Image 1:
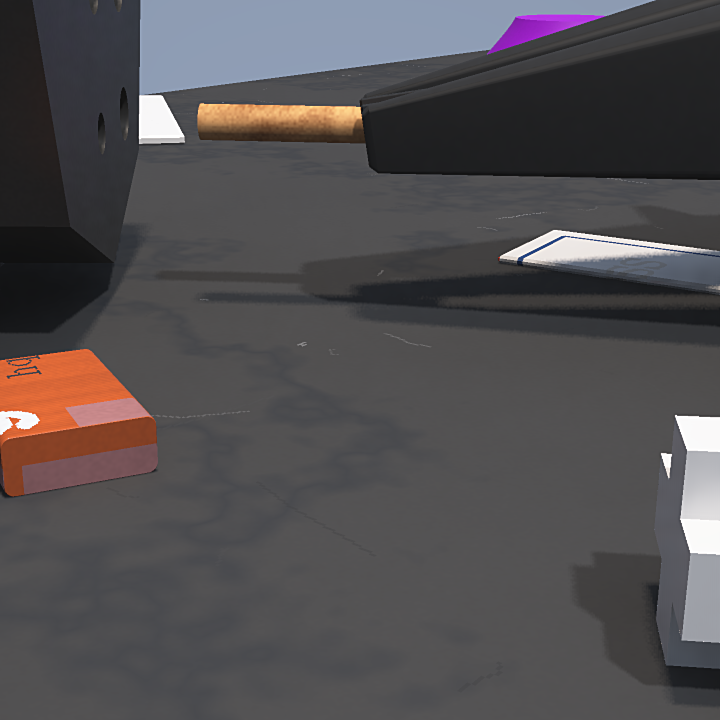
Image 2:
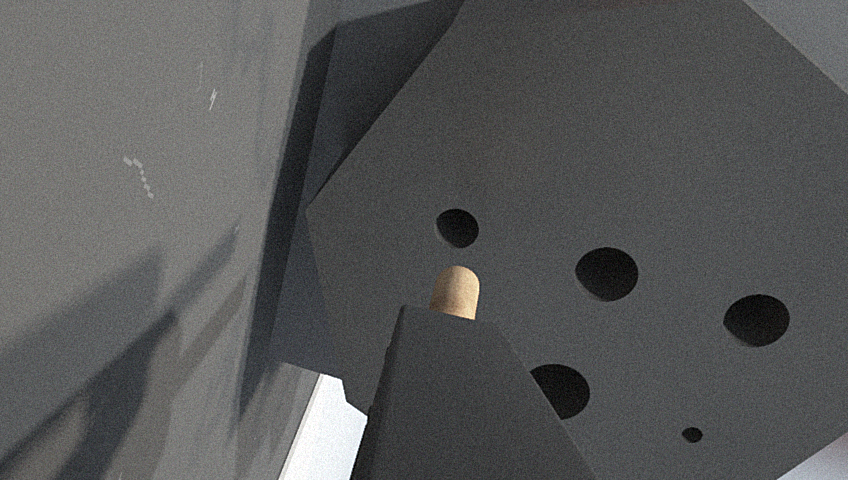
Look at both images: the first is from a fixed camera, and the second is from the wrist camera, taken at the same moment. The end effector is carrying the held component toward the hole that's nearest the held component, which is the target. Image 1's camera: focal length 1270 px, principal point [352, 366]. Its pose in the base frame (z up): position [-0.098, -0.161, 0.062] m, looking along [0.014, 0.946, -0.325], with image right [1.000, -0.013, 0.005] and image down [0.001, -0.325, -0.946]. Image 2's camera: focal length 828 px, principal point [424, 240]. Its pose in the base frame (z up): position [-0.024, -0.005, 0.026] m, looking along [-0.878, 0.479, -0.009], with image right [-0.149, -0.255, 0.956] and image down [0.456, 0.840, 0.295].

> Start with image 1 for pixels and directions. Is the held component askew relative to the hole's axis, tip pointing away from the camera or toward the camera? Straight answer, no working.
away

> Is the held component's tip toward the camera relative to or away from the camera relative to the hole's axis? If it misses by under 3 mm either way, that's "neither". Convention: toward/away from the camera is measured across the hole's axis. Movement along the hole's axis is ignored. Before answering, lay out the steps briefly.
Image 1: tip at [200, 121], hole at [101, 133]
Image 2: tip at [457, 286], hole at [456, 228]
Let g be the gap along the axis, d the offset away from image 1's camera, and s the offset downward in image 1
s ≈ -2.0 mm
In image 1 it looks 16.3 mm out along the axis: 0.98 g + 0.18 d = 16.3
In image 2 it looks 7.5 mm out along the axis: 0.46 g + 0.87 d - 0.18 s = 7.5
Solving: g = 16.8 mm, d = -0.7 mm
Answer: neither

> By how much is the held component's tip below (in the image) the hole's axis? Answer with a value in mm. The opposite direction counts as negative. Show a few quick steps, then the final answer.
Tip at [200, 121], hole at [101, 133]
Gap along the axis ≈ 16.7 mm
Pushed straight in, it lands at [100, 121]
Its miss has a component of 12.0 px up in the image
Scale that way ≈ 6.1 px/mm
Offset = 12.0 / 6.1 = 2.0 mm
Answer: -2.0

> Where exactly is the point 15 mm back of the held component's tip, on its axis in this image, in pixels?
[290, 123]

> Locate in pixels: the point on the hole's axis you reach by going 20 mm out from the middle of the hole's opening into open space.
[221, 133]

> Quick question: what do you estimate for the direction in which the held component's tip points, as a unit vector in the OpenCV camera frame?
[-1.00, -0.03, 0.07]

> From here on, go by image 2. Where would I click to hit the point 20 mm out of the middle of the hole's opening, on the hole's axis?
[439, 295]

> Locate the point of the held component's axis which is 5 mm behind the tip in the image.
[453, 302]

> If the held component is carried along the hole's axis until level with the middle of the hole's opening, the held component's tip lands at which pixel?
[469, 231]

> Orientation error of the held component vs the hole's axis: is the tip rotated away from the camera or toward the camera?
away
